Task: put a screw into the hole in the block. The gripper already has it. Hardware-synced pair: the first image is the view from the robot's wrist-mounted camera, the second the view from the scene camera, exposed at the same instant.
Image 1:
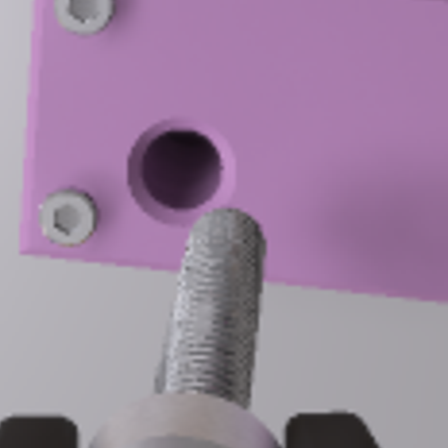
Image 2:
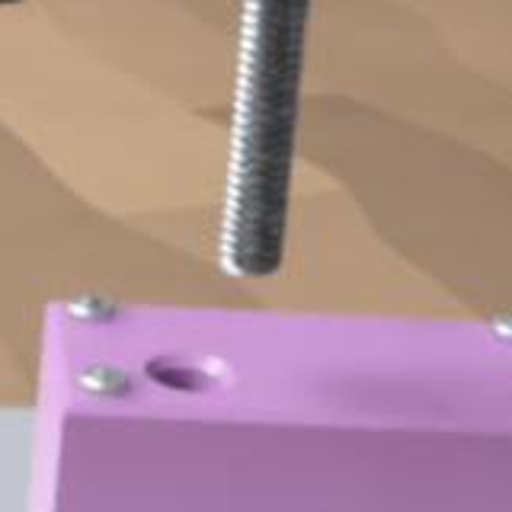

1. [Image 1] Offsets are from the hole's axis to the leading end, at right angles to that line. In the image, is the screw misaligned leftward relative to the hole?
No

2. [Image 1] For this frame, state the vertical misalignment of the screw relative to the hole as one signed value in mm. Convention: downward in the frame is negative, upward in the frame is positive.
-3.1 mm

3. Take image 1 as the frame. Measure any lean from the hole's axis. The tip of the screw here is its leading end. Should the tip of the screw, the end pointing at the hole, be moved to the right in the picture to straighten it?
No

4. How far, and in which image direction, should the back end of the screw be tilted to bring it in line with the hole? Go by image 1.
3° to the right

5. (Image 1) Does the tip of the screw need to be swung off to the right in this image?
No.

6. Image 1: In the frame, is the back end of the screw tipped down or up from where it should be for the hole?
down

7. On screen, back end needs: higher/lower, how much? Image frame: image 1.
Higher, 5°

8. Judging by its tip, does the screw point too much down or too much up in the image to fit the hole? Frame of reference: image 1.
up
